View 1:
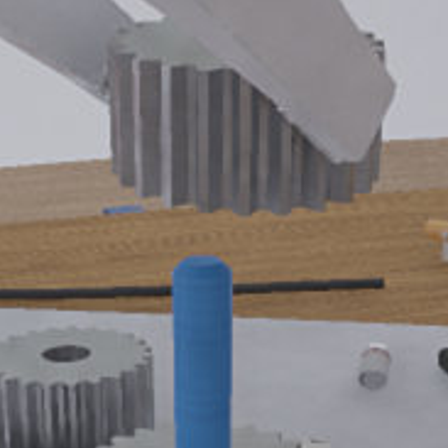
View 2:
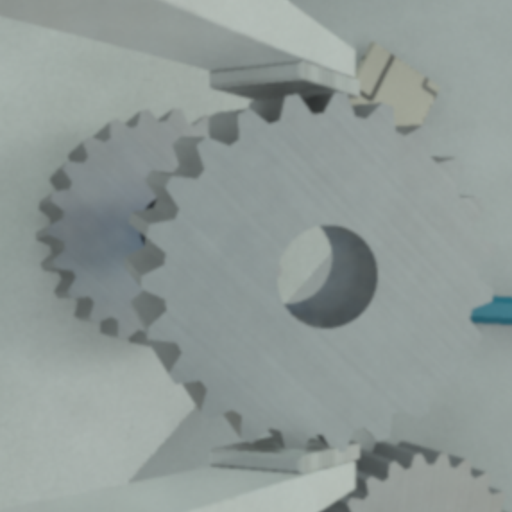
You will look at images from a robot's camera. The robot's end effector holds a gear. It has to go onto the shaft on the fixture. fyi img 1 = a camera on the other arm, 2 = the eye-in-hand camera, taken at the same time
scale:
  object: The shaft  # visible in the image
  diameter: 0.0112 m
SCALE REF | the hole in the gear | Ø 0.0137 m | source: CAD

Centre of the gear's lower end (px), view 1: (245, 166)
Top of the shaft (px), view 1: (201, 260)
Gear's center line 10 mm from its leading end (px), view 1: (246, 112)
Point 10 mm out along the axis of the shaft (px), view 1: (200, 207)
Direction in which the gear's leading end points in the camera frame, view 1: [0.05, 0.89, 0.46]
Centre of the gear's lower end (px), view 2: (288, 258)
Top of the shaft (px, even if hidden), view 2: (229, 214)
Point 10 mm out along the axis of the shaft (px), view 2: (245, 210)
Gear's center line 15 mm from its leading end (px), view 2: (312, 270)
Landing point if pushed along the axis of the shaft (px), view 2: (254, 261)
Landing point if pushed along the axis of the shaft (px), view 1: (246, 264)

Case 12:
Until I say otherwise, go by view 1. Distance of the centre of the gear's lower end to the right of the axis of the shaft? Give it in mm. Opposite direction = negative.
+8.1

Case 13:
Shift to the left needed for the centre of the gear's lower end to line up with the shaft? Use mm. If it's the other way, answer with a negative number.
+8.1

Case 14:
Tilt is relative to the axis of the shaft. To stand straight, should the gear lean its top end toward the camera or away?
away

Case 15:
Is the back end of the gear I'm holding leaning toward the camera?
Yes.

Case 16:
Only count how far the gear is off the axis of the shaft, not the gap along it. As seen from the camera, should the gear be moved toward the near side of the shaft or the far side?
far

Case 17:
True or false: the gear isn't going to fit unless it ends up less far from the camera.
False

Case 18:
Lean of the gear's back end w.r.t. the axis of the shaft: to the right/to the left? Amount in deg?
Right, 1 degree

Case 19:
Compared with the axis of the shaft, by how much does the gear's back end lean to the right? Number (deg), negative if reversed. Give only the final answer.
+1
